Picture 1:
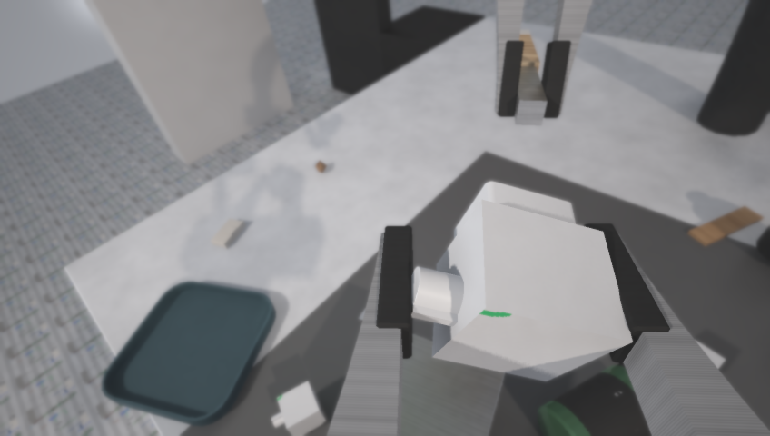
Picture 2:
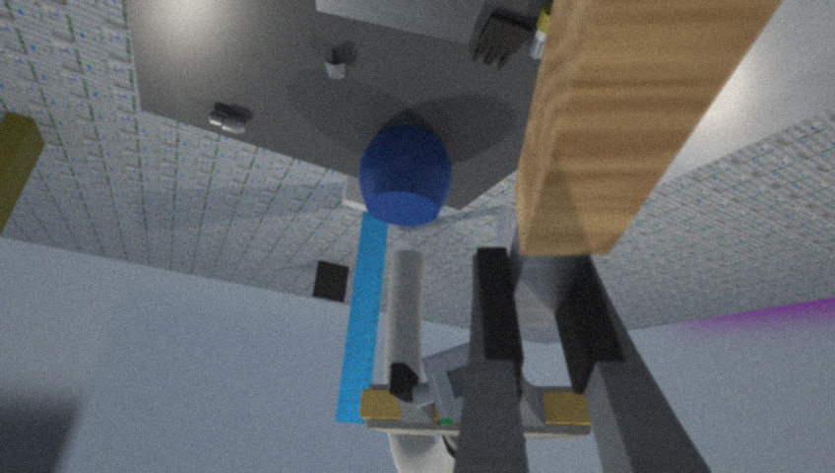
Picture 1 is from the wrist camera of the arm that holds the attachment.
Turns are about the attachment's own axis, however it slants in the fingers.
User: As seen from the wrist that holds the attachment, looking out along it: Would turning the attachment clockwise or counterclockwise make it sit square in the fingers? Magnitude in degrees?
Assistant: counterclockwise, 18°
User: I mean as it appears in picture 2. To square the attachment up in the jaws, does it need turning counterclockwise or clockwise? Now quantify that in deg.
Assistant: clockwise, 18°
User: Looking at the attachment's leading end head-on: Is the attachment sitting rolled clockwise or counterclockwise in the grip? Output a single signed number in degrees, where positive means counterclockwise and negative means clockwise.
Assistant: 18
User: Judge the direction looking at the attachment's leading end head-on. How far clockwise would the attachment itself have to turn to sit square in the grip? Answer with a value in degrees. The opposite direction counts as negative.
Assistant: 18
